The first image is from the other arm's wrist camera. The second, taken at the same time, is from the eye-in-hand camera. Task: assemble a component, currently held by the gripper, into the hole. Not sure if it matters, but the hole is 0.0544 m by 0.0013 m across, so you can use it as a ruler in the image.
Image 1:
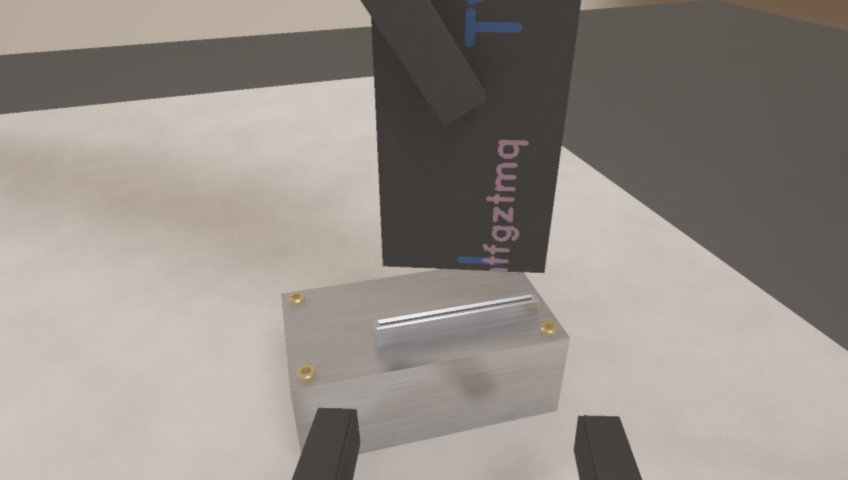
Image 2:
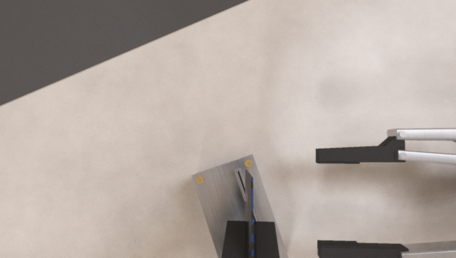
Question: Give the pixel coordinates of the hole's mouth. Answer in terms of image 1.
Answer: (458, 309)
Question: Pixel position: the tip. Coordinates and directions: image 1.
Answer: (462, 269)
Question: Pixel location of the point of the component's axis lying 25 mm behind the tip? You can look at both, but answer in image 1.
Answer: (465, 203)
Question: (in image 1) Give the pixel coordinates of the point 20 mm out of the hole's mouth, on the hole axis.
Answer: (460, 261)
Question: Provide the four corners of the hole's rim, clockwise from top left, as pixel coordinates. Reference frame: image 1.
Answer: (382, 321), (528, 296), (530, 298), (383, 323)
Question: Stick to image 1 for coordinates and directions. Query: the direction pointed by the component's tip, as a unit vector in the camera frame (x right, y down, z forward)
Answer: [0.00, 0.85, 0.53]
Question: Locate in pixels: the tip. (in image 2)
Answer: (245, 208)
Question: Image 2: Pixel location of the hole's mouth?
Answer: (250, 206)
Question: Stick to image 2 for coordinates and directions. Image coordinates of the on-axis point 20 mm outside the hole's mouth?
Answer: (251, 211)
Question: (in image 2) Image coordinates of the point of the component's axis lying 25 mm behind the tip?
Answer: (247, 215)
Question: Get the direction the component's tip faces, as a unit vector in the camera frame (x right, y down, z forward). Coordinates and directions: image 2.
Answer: [0.03, 0.09, 1.00]
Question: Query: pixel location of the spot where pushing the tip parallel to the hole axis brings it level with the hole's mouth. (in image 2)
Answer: (245, 205)
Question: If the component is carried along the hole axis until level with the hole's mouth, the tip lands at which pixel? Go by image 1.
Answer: (461, 302)
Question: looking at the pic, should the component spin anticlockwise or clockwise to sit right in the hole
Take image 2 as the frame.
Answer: anticlockwise
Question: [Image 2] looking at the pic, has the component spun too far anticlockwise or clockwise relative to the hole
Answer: clockwise
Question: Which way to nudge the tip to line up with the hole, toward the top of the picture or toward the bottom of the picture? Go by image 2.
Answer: Down
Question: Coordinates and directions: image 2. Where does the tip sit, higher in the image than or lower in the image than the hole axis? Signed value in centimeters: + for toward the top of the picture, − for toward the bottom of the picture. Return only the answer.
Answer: 0.10
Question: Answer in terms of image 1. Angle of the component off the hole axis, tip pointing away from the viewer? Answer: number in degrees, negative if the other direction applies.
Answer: 0
